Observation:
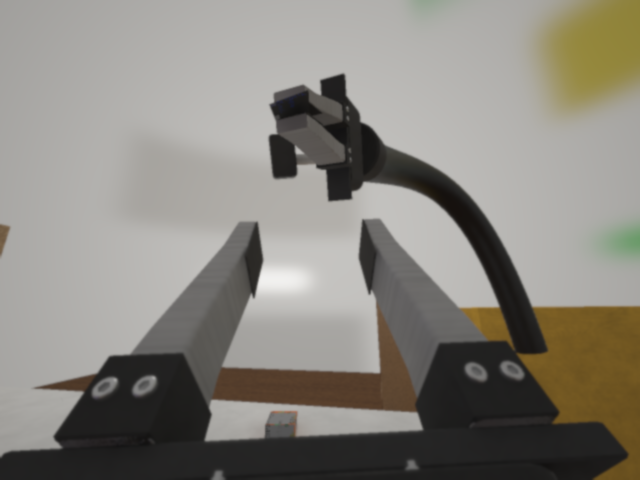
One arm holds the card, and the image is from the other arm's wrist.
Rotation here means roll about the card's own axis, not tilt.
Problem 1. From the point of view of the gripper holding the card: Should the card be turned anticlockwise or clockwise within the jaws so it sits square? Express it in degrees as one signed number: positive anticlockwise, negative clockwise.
+16
